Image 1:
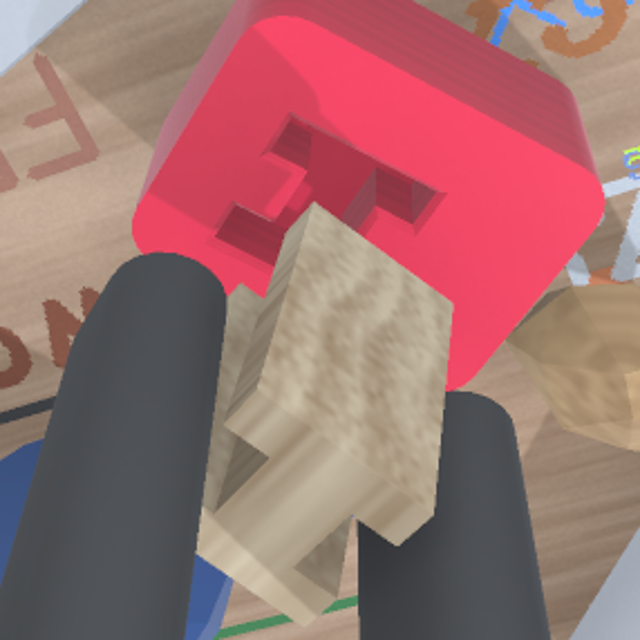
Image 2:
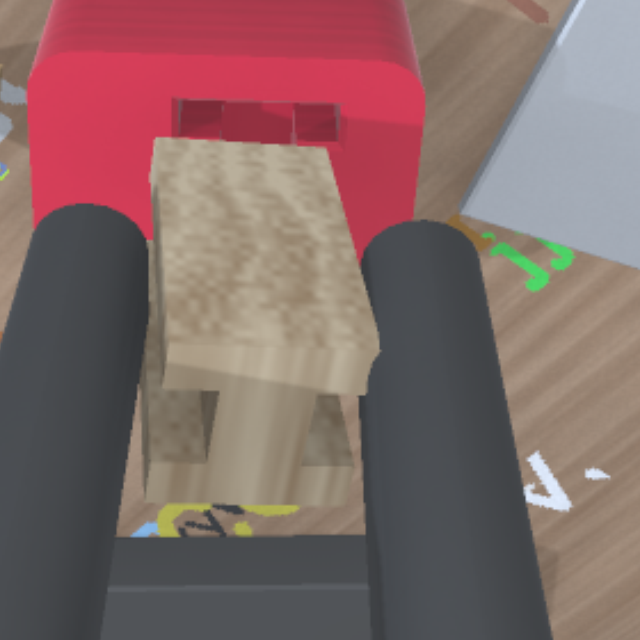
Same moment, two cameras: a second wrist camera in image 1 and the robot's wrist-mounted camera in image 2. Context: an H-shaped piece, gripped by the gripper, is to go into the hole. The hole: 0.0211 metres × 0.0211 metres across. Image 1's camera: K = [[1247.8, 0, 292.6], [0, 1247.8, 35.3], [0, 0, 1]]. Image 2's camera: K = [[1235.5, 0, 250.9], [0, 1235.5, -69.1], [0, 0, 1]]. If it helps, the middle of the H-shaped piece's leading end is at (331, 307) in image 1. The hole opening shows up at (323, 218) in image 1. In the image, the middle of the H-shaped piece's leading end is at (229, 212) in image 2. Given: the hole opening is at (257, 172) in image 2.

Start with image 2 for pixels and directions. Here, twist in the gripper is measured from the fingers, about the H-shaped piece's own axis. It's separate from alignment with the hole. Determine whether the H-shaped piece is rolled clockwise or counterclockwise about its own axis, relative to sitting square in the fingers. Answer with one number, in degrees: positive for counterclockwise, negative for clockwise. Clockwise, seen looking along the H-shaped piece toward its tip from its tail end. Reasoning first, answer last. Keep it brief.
Across its tip, its midline runs from (145, 208) to (311, 217)
Square in the fingers, that would run from (144, 216) to (312, 209)
So it's rolled about 7° clockwise
Answer: -7

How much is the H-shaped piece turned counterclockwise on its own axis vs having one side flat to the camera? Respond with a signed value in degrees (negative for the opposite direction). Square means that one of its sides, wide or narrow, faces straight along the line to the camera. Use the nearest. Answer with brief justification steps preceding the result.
Across its tip, its midline runs from (145, 208) to (311, 217)
Square to the camera, that would run from (145, 225) to (312, 199)
So it's rolled about 15° clockwise
Answer: -15

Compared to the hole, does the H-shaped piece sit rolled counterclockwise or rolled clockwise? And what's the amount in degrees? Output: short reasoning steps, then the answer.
Across its tip, its midline runs from (145, 208) to (311, 217)
Matched to the hole, that would run from (144, 216) to (312, 209)
So it's rolled about 7° clockwise
Answer: 7° clockwise

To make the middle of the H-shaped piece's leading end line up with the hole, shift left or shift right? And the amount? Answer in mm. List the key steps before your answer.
Tip at (229, 212), hole at (257, 172)
Gap along the axis ≈ 12.4 mm
Pushed straight in, it lands at (231, 152)
Its miss has a component of 25.9 px left
Scale that way ≈ 7.53 px/mm
Offset = 25.9 / 7.53 = 3.4 mm
Answer: 3.4 mm right

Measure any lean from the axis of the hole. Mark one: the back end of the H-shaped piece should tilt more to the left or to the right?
left

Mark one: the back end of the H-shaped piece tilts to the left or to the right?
right

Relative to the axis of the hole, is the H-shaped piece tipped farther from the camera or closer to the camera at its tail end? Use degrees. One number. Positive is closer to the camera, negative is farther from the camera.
+1

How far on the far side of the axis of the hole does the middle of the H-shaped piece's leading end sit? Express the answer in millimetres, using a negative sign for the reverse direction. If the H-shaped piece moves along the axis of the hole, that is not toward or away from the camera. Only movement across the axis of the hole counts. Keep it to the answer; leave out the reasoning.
-3.2
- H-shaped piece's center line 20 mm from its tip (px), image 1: (305, 416)
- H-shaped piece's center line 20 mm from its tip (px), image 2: (246, 327)
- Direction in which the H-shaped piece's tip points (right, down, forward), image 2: [-0.11, -0.42, 0.90]
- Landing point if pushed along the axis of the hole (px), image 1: (335, 247)

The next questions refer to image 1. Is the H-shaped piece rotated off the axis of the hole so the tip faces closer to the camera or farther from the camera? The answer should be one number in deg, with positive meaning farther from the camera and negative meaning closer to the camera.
+2

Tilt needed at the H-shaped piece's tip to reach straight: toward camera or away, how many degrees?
Toward, 2°
